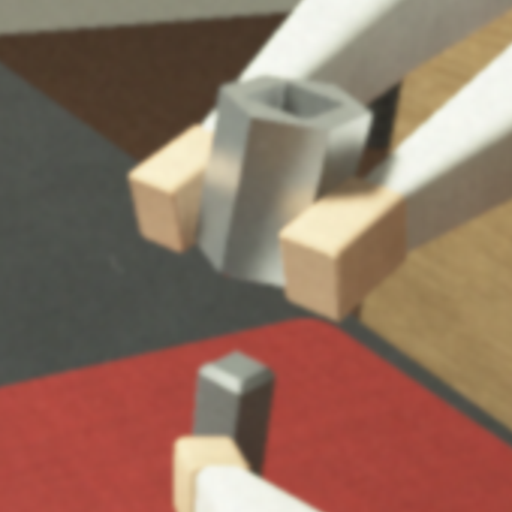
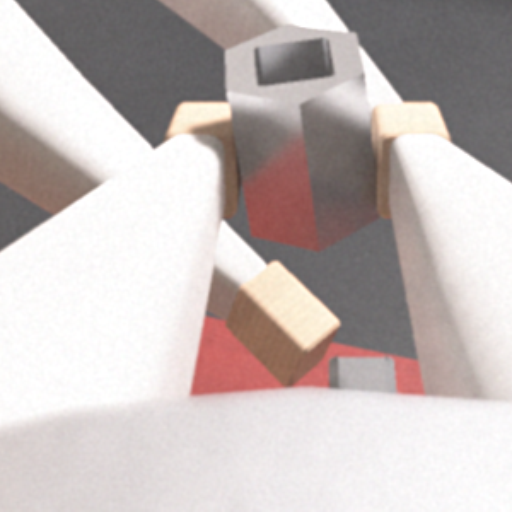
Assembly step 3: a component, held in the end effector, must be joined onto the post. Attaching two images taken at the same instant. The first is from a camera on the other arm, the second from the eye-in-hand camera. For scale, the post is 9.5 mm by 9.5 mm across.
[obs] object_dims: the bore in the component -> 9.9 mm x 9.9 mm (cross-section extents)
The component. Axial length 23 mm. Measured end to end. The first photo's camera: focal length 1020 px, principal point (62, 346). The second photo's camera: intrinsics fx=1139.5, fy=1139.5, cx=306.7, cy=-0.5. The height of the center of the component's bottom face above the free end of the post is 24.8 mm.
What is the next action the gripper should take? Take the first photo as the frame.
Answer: Swing the component's top 5 deg left and 4 deg farther from the camera, pivoting on its bottom. Twist it 5 deg clockwise, as seen from its top. Move the component 1 mm left and 10 mm farther from the camera. Then guide it straight on.
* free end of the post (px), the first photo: (238, 366)
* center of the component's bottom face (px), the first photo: (261, 253)
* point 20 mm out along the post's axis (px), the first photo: (251, 255)
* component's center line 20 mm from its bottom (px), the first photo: (290, 122)
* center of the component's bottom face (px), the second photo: (312, 205)
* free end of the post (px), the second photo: (362, 375)
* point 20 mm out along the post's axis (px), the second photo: (366, 267)
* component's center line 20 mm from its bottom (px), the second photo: (296, 82)
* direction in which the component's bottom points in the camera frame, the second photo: [0.11, 0.88, 0.47]
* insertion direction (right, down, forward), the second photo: [0.00, 0.88, 0.48]
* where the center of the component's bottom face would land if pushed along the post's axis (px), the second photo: (312, 339)
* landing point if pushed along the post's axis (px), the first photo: (243, 398)
